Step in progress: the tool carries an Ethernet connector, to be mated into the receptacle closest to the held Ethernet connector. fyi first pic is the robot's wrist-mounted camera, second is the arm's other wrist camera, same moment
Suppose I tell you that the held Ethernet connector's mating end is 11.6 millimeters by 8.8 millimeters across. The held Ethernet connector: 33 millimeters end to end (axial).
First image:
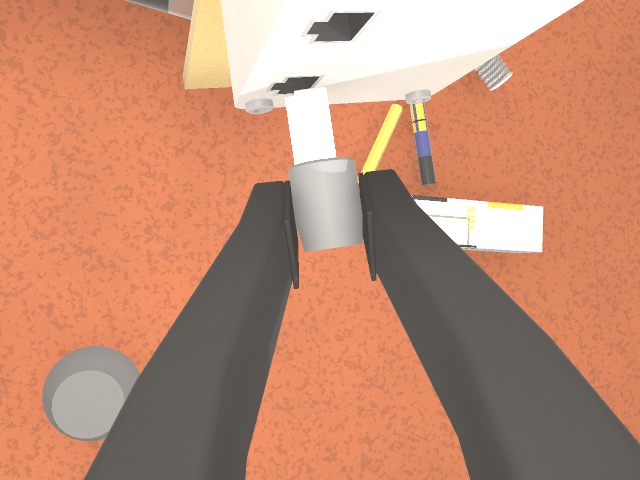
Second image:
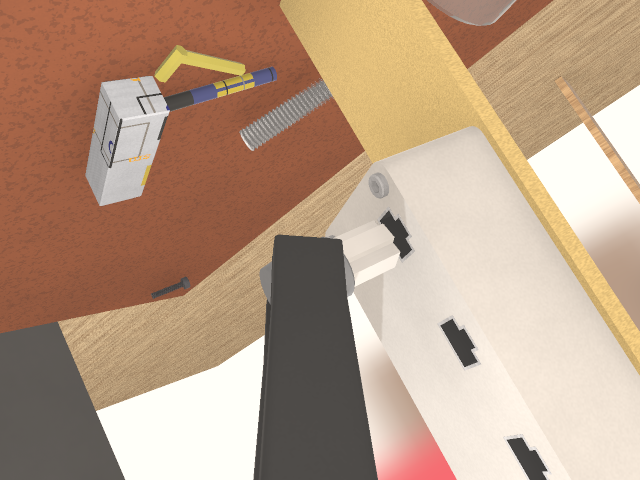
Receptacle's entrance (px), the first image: [297, 85]
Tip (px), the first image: [310, 95]
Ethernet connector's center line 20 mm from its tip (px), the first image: [324, 187]
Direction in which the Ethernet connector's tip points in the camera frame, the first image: [-0.15, -0.99, 0.00]
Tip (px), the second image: [385, 243]
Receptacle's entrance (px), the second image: [395, 234]
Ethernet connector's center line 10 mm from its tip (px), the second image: [353, 257]
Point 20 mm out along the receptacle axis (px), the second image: [330, 263]
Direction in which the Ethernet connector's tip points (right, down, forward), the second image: [0.84, -0.38, 0.40]
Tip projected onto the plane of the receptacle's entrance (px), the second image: [392, 239]
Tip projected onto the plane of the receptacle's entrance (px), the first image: [309, 84]
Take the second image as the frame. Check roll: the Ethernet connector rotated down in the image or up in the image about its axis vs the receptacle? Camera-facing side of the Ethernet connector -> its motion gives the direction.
Up
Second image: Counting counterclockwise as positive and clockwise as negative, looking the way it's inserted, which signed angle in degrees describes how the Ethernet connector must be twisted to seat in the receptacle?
-17°
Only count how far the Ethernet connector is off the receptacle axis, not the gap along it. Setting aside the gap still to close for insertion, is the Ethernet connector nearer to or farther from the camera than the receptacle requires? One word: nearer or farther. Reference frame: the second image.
farther
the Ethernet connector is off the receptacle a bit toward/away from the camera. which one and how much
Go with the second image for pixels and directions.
away, 2.4 mm
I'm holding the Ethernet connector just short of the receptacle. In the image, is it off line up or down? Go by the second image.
down
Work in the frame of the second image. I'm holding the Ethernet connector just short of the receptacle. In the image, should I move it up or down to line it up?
up
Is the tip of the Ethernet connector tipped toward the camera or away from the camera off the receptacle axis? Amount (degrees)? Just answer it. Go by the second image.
Toward, 1°
